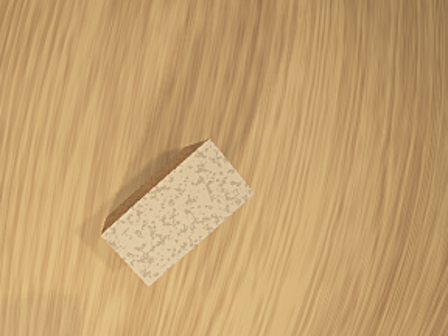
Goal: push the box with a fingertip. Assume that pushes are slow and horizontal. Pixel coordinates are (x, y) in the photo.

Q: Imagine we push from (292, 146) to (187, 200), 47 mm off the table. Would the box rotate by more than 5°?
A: No.
